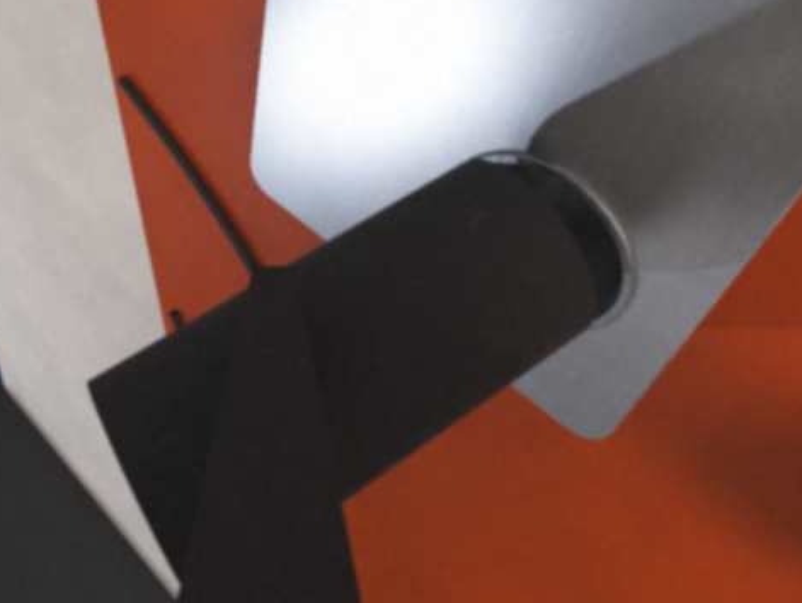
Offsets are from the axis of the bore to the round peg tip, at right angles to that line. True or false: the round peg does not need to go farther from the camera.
False
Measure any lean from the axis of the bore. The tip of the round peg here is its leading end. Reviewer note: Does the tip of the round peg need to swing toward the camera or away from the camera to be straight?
The tip needs to swing 15° away from the camera.
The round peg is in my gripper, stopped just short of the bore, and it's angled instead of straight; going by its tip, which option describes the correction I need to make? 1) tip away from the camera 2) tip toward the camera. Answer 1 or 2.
1
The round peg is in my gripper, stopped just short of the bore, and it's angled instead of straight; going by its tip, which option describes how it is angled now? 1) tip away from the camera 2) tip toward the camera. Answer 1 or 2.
2
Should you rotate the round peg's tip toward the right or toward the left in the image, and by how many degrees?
Toward the left, 11°
